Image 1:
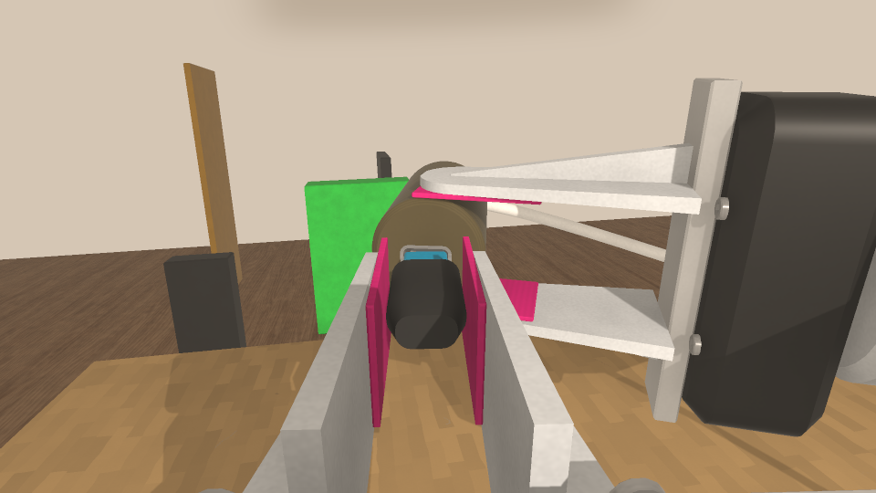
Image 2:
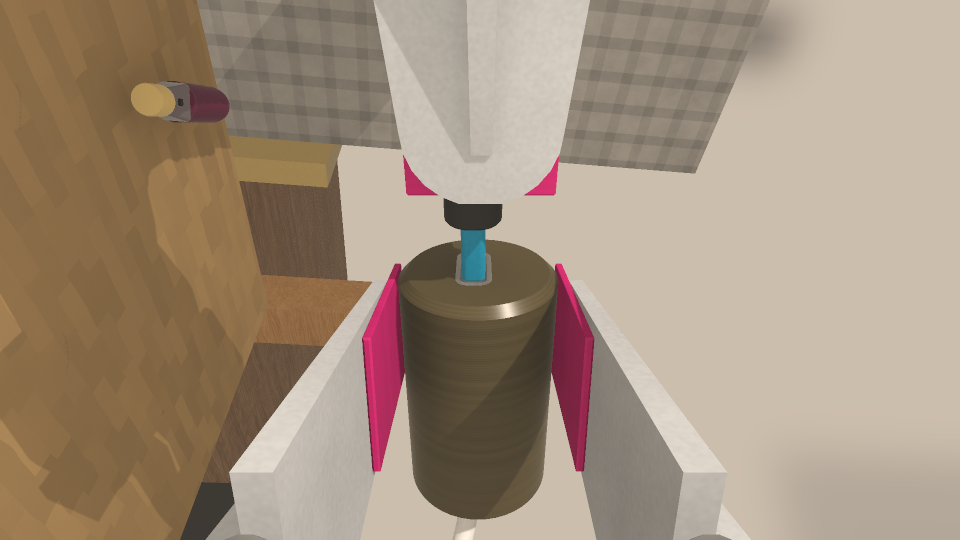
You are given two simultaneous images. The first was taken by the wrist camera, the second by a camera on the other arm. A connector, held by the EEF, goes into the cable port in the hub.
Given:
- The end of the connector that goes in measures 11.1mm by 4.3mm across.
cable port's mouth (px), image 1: [425, 257]
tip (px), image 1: [425, 258]
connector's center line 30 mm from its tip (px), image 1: [426, 313]
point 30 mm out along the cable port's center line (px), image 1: [407, 311]
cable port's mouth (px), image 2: [473, 267]
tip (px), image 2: [473, 264]
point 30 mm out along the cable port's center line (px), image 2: [473, 106]
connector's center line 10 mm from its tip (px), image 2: [473, 218]
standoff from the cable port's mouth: 1 mm
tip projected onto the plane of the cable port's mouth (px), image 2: [473, 268]
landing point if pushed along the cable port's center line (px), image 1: [425, 257]
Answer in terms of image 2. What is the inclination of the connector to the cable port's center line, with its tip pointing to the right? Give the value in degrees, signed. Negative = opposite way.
0.1
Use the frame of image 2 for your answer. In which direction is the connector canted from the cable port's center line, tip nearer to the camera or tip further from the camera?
further
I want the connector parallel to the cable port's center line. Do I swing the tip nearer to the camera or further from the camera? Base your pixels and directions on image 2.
nearer
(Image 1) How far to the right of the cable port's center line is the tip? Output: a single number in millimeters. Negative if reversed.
0
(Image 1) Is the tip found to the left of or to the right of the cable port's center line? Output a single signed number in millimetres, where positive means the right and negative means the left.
0
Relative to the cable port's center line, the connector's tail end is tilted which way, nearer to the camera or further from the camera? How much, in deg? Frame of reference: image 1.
nearer, 2.3°
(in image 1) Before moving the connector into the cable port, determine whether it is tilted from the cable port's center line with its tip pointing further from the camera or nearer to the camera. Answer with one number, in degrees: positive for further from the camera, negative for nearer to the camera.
2.3
